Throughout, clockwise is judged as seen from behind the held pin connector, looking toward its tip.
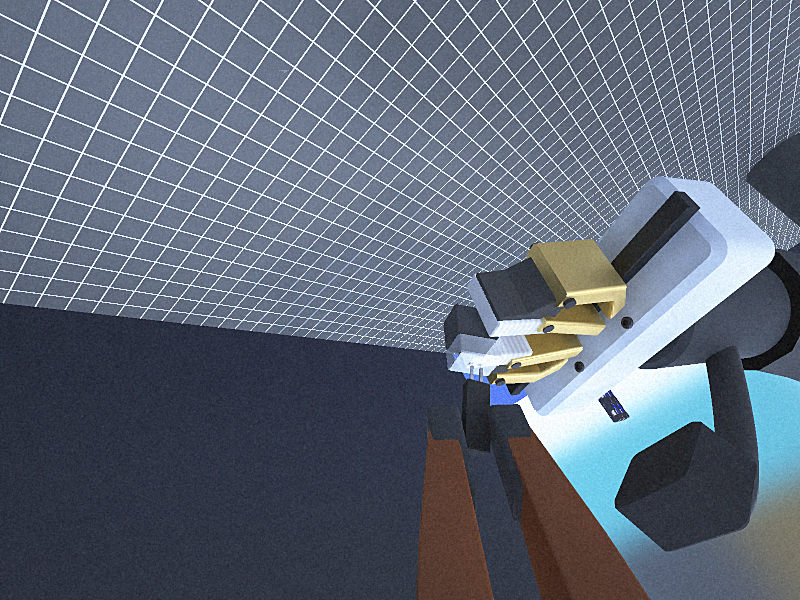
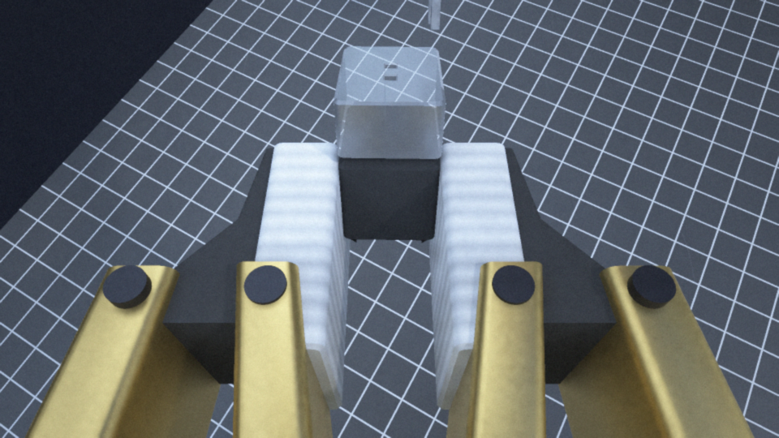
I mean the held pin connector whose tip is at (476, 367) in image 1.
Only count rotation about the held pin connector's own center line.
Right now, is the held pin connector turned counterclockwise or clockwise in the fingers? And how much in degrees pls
clockwise, 16.5 deg

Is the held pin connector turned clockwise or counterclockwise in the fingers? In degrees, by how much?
clockwise, 16.5 deg
